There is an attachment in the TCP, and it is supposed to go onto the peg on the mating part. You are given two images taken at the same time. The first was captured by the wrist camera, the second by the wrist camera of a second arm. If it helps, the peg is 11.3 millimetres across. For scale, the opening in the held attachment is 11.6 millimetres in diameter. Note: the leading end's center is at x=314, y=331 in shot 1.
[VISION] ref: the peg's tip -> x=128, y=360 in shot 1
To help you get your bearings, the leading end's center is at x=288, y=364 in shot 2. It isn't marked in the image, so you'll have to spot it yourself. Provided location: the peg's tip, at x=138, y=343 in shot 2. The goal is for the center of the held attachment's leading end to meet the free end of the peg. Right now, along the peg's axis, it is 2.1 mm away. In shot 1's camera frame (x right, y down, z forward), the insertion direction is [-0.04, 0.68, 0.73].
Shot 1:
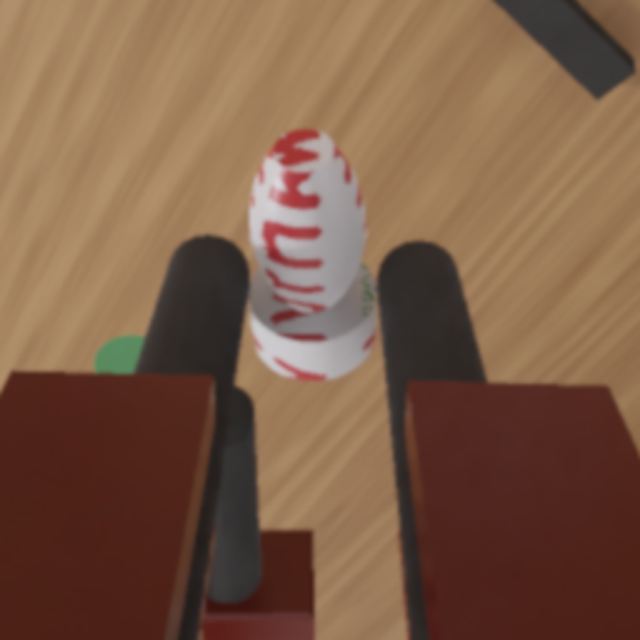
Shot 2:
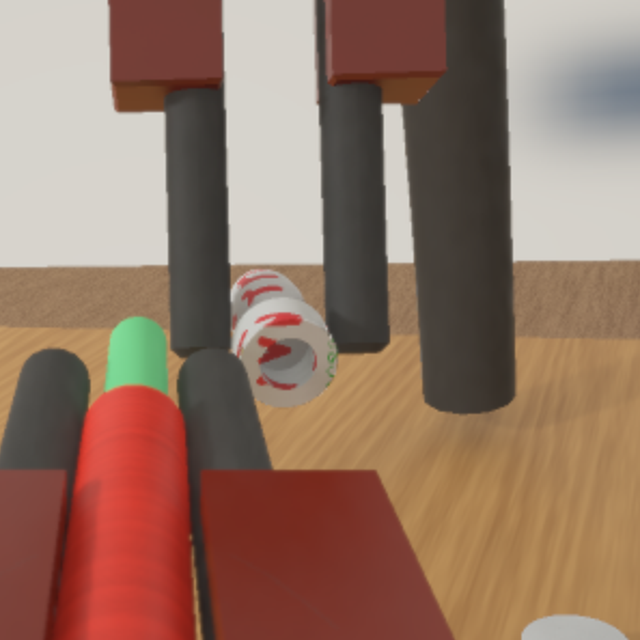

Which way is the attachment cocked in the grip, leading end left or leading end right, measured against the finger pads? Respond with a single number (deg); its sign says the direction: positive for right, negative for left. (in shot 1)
3
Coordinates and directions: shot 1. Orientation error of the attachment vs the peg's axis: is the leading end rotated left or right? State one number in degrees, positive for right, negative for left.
4
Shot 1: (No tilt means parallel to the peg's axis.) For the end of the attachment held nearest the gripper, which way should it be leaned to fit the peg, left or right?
right
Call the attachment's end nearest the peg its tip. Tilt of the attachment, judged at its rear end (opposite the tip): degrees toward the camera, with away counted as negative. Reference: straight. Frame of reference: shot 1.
4°
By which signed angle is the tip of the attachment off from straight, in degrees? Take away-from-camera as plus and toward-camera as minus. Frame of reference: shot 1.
+4°
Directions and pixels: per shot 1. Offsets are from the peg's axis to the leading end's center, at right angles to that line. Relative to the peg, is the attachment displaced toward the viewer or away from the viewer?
Away from the viewer
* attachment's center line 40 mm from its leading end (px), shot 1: x=304, y=159
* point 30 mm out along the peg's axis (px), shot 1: x=112, y=227
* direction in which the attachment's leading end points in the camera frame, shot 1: [0.03, 0.62, 0.78]
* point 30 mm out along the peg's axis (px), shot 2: x=140, y=297
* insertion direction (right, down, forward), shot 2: [-0.02, 0.38, -0.92]
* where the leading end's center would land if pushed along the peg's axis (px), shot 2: x=289, y=368
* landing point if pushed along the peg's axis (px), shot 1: x=314, y=340
